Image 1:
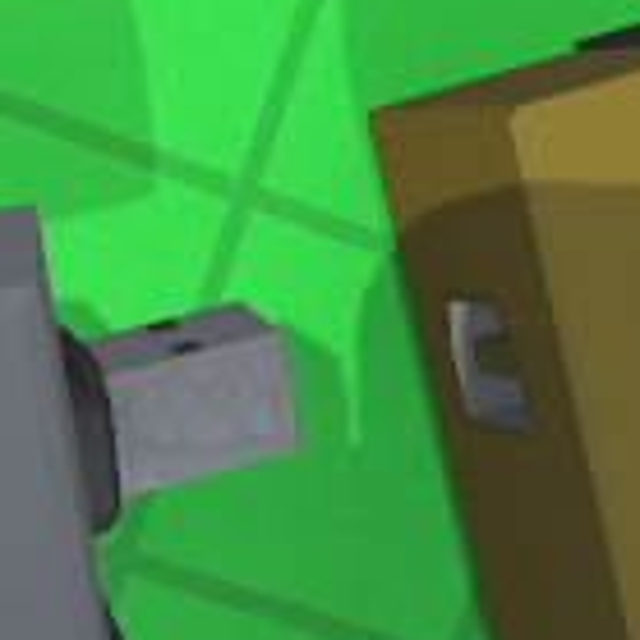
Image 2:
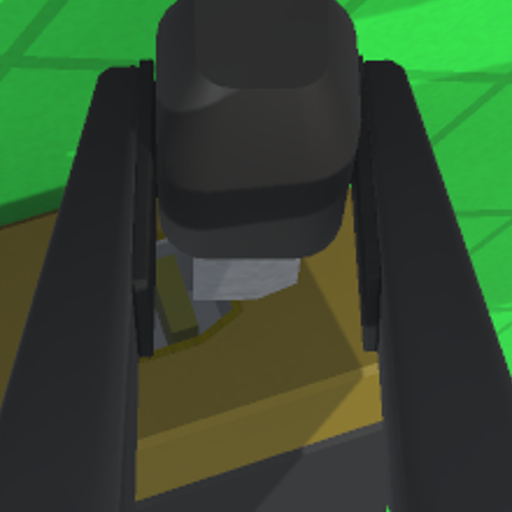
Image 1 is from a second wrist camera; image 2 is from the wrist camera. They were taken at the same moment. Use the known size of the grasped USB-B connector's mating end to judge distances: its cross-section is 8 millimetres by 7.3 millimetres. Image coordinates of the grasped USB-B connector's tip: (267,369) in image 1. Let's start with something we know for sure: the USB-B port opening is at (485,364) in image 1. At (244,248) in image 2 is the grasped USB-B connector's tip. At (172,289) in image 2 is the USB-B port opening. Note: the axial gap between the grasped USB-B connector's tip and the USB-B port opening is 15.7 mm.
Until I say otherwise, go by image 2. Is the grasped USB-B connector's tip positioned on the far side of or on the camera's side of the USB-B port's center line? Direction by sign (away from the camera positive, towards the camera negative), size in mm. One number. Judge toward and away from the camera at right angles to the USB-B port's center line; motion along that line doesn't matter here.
-3

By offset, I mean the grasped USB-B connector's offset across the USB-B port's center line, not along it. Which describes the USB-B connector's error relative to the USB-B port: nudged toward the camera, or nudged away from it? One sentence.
It's nudged toward the camera.

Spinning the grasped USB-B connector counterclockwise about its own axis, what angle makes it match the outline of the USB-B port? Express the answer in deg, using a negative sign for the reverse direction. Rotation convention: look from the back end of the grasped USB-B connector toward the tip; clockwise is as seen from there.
17

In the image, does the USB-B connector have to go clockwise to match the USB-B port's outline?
No.

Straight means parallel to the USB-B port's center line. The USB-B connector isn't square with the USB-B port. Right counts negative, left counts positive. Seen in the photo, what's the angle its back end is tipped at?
-2°

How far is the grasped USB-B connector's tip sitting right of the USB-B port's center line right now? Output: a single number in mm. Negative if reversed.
6

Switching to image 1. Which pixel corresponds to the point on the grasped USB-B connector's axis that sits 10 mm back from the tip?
(113,410)

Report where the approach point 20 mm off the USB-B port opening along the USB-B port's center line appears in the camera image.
(195,455)

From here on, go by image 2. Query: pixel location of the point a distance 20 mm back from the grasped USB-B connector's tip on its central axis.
(254,124)

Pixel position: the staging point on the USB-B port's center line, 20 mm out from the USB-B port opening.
(160,190)

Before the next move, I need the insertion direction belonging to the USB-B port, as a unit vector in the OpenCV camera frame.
[-0.01, 0.40, 0.92]

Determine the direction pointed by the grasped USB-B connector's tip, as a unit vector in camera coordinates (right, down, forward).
[-0.05, 0.41, 0.91]

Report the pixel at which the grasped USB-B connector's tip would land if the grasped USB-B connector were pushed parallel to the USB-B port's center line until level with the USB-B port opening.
(245,321)

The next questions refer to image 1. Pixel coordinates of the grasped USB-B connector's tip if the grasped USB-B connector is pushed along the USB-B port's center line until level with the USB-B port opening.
(500,296)

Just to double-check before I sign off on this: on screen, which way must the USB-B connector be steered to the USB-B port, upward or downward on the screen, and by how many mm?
Downward, 4 mm

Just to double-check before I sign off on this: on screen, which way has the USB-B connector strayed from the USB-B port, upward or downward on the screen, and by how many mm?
Upward, 4 mm

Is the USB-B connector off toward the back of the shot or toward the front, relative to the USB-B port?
Toward the front

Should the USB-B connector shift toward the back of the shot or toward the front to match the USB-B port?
Toward the back
